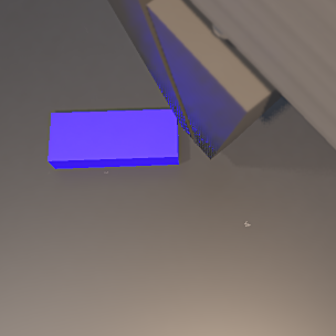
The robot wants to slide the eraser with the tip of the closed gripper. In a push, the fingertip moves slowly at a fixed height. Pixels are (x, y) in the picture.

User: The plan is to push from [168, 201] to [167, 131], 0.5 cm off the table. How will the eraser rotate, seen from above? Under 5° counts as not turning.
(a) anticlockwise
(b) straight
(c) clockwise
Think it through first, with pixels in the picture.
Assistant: In the picture, it goes mostly up.
The center of mass is at [115, 139].
The push's line passes right of the center of mass.
Pushing up, right of the center of mass, turns it counterclockwise.
Answer: a
